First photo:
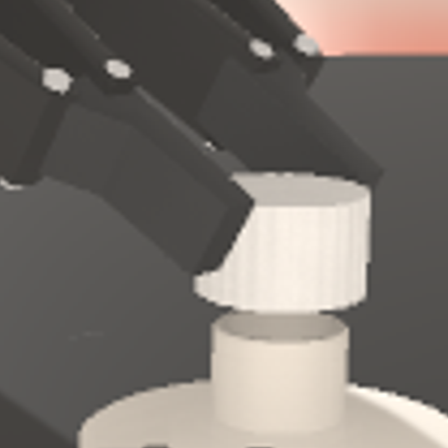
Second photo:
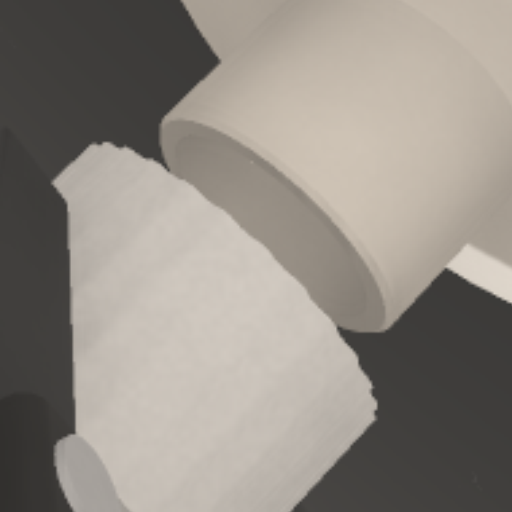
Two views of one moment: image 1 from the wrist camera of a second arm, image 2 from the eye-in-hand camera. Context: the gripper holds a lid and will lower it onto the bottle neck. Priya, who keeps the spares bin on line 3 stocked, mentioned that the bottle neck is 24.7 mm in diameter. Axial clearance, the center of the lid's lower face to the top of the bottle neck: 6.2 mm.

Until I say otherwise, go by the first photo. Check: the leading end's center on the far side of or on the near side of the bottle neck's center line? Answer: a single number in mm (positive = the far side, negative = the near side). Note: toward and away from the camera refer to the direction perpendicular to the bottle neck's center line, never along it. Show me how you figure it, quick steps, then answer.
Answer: The first photo: leading end at (280, 290), bottle neck at (280, 324)
The second photo: leading end at (221, 284), bottle neck at (266, 227)
Let g be the gap along the axis, d the offset away from the first photo's camera, and s the offset to the right in the first photo
s ≈ -0.3 mm
In the first photo it looks 6.1 mm out along the axis: 0.96 g + 0.26 d = 6.1
In the second photo it looks 0.6 mm across the axis (right is positive): 1.0 d + 0.03 s = 0.6
Solving: g = 6.2 mm, d = 0.6 mm
Answer: 0.6
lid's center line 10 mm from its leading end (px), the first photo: (282, 236)
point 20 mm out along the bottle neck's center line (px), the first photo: (284, 215)
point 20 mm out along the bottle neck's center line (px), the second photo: (94, 402)
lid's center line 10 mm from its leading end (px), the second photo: (134, 372)
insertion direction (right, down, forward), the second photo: [0.71, -0.67, 0.21]
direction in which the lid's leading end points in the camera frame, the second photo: [0.71, -0.67, 0.21]
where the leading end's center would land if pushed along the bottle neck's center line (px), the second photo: (272, 232)
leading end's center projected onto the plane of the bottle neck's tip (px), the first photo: (279, 323)
